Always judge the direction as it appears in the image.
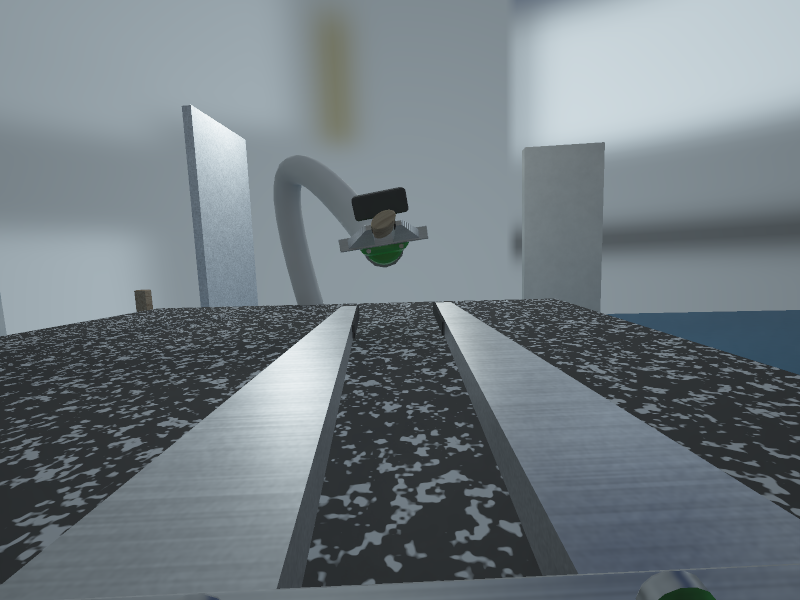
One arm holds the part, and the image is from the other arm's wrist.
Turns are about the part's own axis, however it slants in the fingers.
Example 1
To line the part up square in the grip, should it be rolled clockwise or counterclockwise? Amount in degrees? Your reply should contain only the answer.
clockwise, 23°
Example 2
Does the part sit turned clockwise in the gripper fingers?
no
